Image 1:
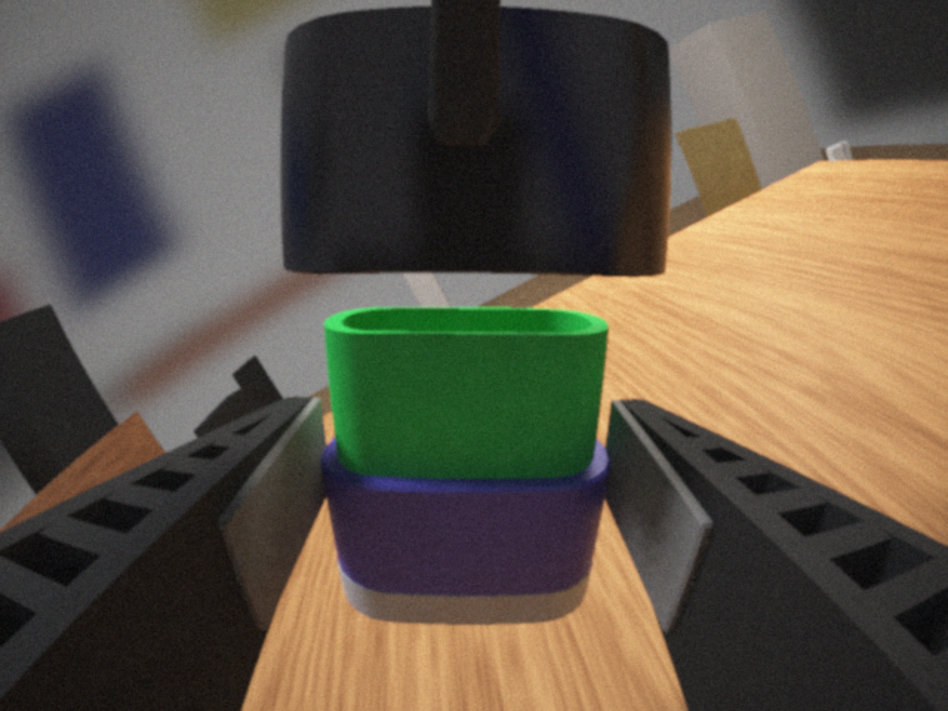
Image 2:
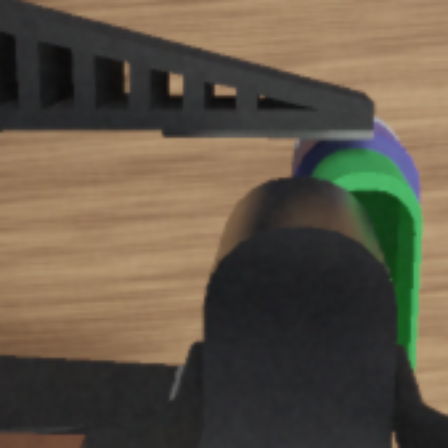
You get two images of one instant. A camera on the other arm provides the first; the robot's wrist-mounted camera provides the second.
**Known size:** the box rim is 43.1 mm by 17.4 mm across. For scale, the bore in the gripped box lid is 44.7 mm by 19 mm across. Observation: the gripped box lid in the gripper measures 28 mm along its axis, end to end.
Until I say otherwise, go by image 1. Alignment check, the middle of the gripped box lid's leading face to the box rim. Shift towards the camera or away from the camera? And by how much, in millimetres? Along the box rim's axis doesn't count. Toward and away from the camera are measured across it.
away, 10.6 mm
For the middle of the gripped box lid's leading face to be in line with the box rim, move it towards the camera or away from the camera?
away
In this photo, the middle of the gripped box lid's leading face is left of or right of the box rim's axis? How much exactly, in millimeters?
right, 1.1 mm
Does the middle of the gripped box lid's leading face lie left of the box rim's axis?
no
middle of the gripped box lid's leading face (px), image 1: (475, 262)
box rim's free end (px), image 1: (466, 318)
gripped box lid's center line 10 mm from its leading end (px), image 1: (476, 181)
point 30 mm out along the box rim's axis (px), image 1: (468, 117)
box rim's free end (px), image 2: (363, 305)
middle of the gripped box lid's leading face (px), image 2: (297, 333)
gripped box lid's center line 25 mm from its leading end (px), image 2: (298, 412)
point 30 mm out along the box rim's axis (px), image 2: (382, 388)
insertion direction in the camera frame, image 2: [0.02, -0.23, 0.97]
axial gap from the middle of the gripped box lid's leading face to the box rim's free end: 9.6 mm
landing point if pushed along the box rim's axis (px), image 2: (297, 310)
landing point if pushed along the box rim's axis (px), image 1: (474, 337)
